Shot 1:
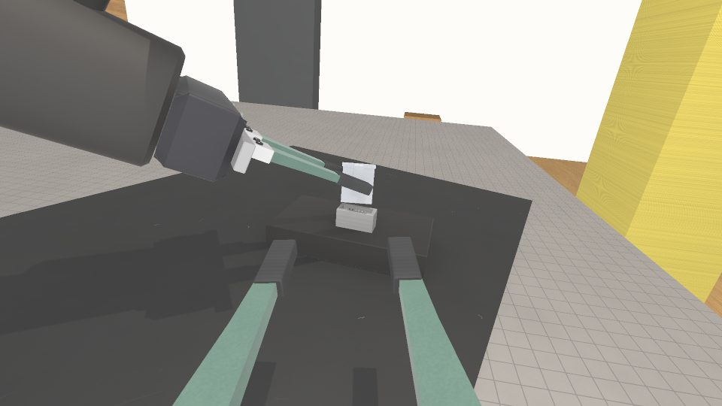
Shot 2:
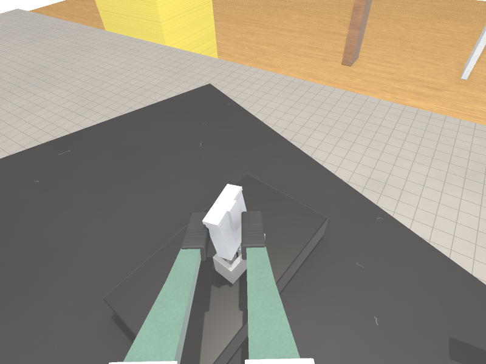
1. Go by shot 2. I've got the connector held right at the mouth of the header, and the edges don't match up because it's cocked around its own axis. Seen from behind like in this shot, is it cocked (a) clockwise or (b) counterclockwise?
b
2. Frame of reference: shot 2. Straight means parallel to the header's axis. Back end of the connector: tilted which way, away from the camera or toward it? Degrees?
Away from the camera, 5°
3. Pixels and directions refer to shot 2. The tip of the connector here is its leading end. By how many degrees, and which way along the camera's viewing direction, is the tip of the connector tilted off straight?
5° toward the camera
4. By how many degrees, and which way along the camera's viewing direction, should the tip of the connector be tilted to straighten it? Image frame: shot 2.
5° away from the camera
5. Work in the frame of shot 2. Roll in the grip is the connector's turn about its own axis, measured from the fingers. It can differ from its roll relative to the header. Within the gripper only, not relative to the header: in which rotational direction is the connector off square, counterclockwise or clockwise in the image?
Clockwise
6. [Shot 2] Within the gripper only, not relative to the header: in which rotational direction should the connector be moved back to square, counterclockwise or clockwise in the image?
Counterclockwise
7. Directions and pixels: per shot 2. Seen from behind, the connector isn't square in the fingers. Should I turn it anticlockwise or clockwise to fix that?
anticlockwise
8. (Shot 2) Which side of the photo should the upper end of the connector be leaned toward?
The right.
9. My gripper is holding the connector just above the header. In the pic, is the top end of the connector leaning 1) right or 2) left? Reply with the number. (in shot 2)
2
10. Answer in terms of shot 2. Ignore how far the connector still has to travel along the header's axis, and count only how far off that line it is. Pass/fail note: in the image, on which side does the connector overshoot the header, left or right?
Left
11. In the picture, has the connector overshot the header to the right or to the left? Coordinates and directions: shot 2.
It has overshot to the left.
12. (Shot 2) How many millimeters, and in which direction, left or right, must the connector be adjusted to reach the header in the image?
2.2 mm, right
